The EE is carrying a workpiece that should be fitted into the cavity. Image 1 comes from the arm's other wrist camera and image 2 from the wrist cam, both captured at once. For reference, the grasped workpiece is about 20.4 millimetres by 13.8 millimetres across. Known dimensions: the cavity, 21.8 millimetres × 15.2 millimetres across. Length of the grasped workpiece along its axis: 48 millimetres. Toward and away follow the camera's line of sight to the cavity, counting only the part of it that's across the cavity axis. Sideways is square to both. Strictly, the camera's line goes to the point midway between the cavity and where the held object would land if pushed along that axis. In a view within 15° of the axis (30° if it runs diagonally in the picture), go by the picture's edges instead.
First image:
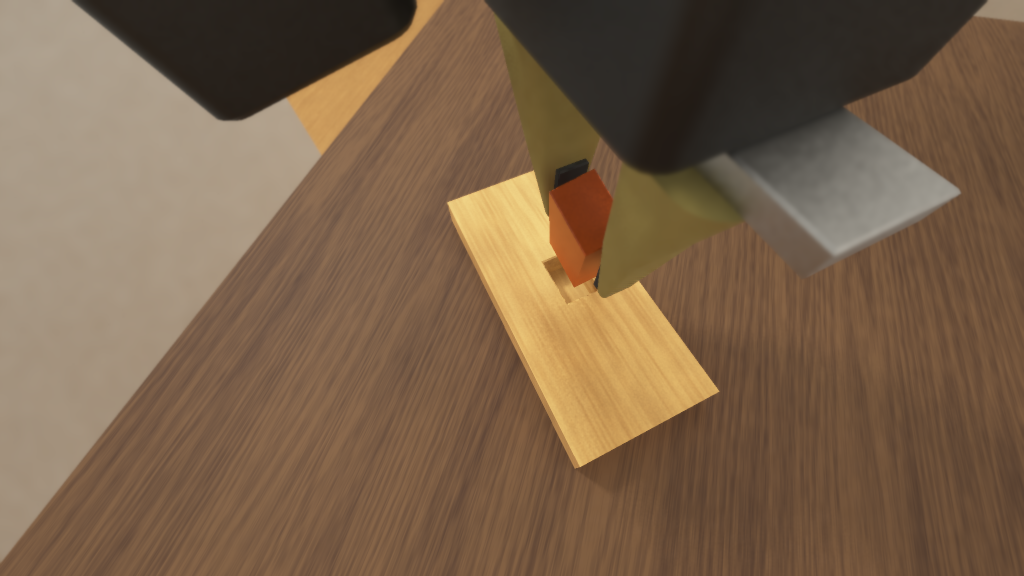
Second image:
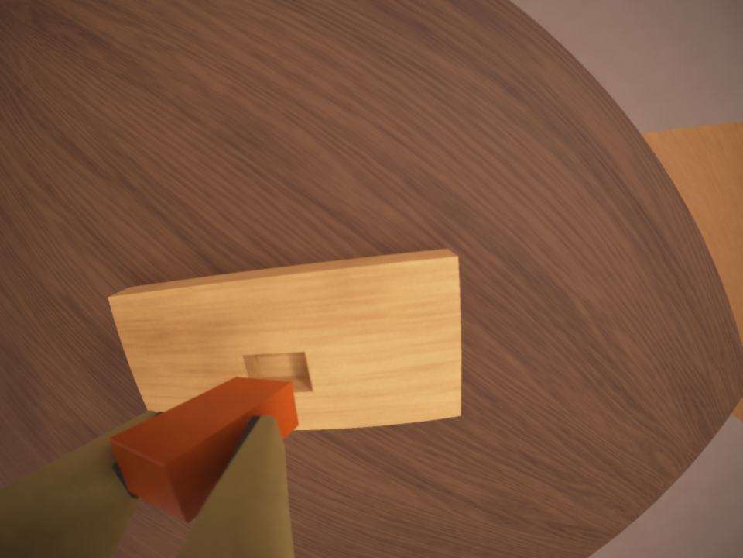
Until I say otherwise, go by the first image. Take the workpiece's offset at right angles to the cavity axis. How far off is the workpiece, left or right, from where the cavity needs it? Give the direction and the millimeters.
0.9 mm right
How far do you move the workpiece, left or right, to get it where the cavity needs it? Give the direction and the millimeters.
0.9 mm left
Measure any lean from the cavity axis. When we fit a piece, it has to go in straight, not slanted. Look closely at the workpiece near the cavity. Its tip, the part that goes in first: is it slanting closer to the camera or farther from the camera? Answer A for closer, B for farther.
B
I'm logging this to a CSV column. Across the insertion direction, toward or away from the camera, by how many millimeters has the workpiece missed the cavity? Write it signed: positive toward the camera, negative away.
-0.8
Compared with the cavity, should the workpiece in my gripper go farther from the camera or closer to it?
It should go closer to the camera.
